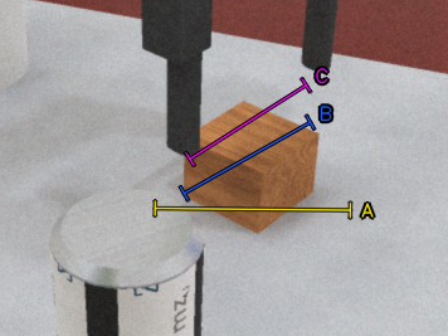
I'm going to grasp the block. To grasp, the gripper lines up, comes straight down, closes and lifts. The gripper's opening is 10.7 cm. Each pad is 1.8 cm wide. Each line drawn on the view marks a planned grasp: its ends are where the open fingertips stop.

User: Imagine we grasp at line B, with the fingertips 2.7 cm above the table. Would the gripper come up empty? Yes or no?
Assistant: No
